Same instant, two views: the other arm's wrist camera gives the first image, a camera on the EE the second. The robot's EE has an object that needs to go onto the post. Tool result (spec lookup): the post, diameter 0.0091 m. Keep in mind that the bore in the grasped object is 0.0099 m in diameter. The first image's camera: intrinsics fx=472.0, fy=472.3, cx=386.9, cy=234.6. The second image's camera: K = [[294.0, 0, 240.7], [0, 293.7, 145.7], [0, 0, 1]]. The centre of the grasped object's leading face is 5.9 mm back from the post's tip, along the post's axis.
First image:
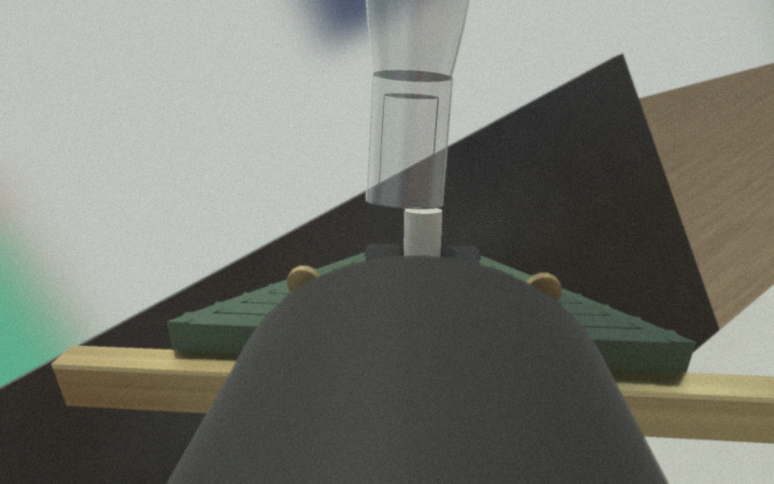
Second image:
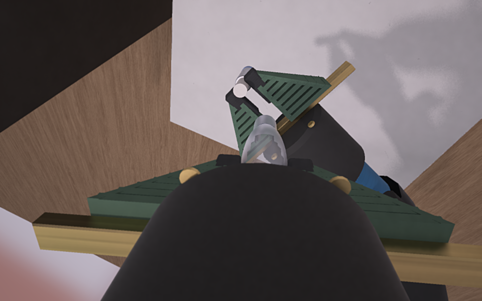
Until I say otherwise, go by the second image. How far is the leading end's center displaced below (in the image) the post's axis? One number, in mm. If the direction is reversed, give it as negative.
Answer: 21.2

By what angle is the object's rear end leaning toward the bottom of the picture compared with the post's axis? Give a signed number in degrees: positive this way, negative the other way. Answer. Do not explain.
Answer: -3

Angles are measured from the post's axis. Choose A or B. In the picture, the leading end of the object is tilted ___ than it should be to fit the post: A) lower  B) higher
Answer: A

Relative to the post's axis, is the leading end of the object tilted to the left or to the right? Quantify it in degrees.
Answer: 0°
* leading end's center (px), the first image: (404, 203)
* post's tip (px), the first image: (423, 210)
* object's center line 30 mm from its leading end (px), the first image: (415, 32)
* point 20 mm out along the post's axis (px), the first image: (425, 126)
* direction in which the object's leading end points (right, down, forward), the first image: [-0.06, 0.98, 0.19]
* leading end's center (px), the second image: (265, 125)
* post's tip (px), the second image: (240, 90)
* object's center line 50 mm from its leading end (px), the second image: (264, 150)
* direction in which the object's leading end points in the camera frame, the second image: [0.08, -0.32, 0.94]
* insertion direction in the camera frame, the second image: [0.09, -0.37, 0.92]
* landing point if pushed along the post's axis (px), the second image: (265, 122)
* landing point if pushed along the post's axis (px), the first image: (403, 234)

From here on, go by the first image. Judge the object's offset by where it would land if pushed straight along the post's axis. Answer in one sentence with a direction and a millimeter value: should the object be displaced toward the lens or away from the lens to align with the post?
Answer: It should be displaced 26.9 mm away from the lens.

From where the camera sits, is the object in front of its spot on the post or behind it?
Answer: in front
